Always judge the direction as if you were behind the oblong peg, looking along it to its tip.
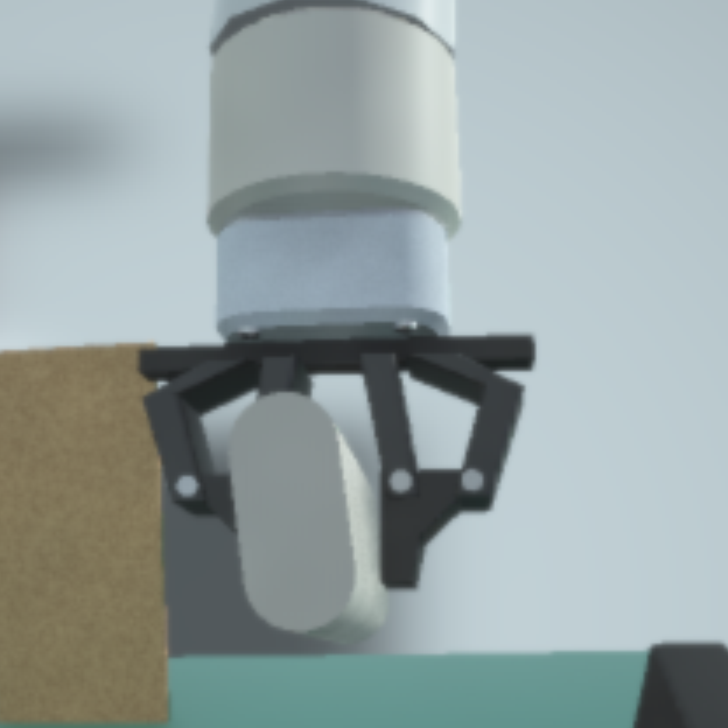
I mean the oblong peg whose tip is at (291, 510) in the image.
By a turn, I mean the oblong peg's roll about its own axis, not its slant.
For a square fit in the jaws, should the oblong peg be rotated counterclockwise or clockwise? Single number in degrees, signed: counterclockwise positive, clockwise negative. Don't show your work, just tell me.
7

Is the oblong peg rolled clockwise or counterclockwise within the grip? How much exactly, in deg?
Clockwise, 7°
